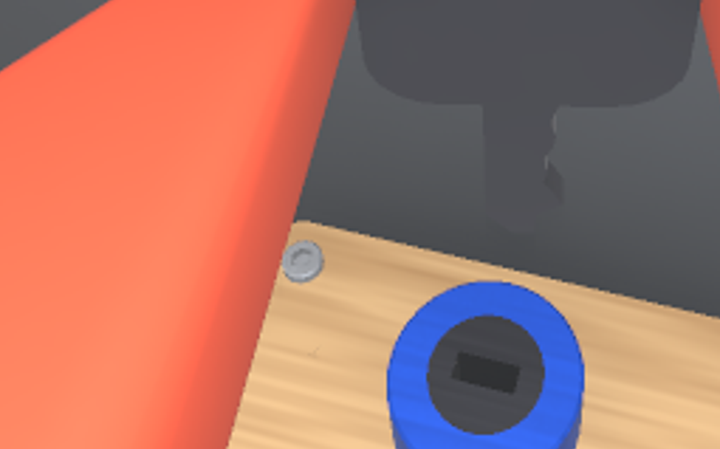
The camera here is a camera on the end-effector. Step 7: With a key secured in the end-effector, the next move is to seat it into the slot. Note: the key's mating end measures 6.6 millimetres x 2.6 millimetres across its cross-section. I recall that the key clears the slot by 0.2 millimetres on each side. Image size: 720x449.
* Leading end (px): [523, 218]
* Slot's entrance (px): [485, 372]
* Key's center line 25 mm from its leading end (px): [527, 45]
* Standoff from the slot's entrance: 31.5 mm
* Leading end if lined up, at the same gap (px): [480, 210]
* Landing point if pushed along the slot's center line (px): [521, 381]

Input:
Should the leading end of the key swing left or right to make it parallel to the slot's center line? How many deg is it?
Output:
0°

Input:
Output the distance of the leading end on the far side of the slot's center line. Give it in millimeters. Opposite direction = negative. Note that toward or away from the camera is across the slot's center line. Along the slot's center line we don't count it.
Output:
-1.0

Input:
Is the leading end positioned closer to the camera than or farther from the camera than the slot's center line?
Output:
Closer

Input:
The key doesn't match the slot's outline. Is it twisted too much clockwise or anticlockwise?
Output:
anticlockwise

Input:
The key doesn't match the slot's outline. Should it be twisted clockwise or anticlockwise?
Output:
clockwise

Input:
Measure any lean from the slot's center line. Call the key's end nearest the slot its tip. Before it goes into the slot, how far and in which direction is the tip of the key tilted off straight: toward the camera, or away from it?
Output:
2° away from the camera

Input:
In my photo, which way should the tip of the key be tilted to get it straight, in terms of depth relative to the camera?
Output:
Toward the camera
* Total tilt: 2°
